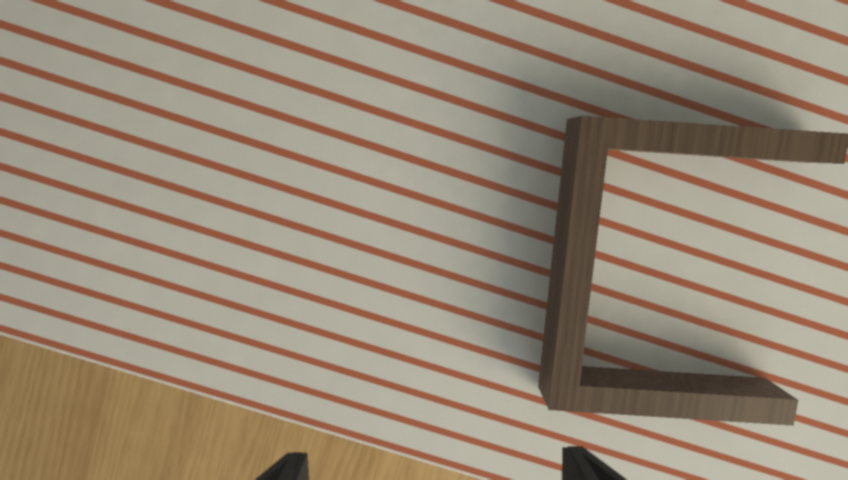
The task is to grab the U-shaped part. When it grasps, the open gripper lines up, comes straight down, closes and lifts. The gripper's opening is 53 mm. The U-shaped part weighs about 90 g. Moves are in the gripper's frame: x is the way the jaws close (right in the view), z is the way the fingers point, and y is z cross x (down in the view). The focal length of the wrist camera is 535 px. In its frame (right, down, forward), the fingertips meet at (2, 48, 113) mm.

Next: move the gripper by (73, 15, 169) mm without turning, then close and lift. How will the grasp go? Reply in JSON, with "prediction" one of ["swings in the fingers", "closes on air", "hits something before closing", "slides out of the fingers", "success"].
{"prediction": "success"}

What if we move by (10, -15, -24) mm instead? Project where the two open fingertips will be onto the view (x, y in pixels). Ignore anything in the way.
(334, 478) and (664, 472)

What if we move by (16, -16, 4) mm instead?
(383, 392) and (633, 386)

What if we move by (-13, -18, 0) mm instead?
(240, 394) and (498, 388)

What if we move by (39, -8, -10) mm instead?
(503, 460) and (785, 454)
